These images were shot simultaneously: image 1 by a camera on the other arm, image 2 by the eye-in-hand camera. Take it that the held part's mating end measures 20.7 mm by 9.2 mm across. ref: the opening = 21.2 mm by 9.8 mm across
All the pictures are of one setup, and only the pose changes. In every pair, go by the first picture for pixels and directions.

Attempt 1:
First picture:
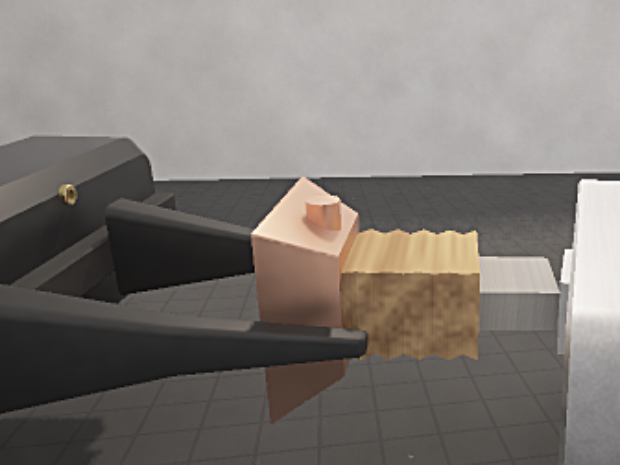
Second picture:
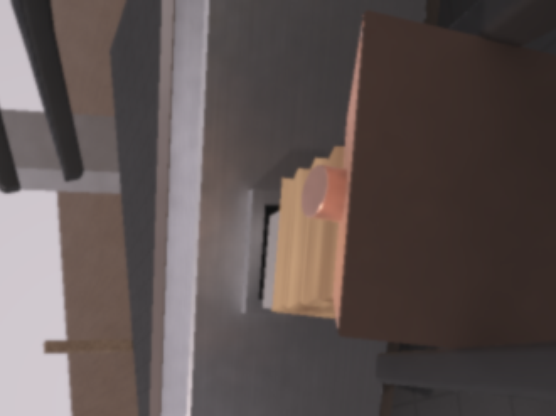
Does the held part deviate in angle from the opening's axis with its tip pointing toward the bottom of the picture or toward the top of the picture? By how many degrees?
3 degrees up
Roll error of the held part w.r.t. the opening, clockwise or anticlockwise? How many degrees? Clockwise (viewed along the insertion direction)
6 degrees clockwise
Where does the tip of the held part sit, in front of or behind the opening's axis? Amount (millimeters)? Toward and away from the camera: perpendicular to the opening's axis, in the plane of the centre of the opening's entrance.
2.3 mm behind
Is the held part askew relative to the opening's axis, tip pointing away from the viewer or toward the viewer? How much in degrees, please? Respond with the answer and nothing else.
11 degrees away
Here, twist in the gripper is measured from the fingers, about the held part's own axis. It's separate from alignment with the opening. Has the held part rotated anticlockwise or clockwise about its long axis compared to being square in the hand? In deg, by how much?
0 degrees
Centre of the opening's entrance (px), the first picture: (561, 297)
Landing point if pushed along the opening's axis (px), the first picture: (561, 292)

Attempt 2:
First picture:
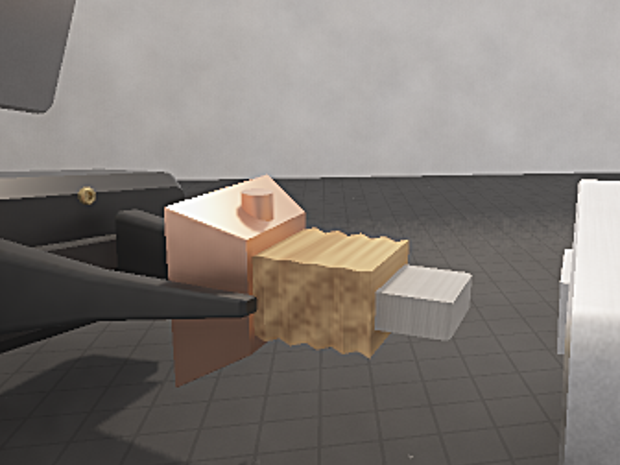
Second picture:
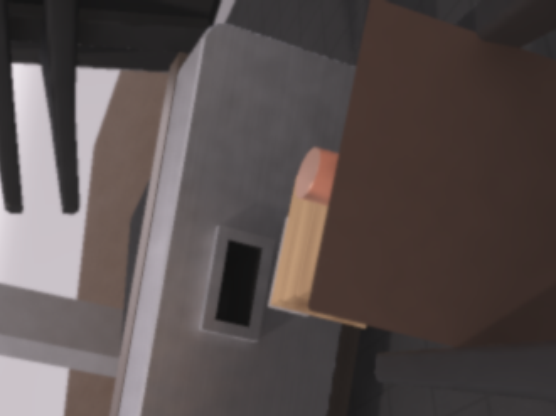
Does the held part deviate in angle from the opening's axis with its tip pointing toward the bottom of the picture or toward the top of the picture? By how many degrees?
4 degrees down
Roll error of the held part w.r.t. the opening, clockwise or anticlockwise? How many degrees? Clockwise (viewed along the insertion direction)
1 degree clockwise
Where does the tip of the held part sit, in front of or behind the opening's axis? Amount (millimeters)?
0.7 mm behind
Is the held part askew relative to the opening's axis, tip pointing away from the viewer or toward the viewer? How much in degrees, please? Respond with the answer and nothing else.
1 degree toward
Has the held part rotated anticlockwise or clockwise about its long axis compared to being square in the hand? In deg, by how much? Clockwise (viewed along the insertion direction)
8 degrees clockwise
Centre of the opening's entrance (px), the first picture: (561, 297)
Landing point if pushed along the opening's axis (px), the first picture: (560, 312)
